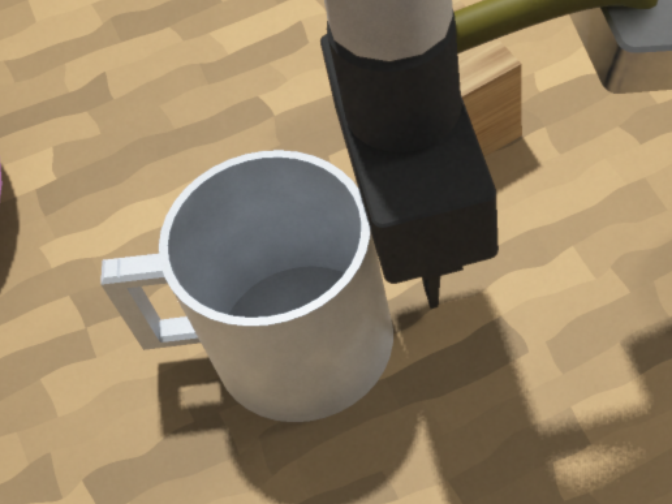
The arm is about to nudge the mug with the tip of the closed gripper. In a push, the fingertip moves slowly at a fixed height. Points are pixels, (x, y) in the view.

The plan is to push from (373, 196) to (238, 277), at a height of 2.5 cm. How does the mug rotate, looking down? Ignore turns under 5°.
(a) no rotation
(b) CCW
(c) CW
b
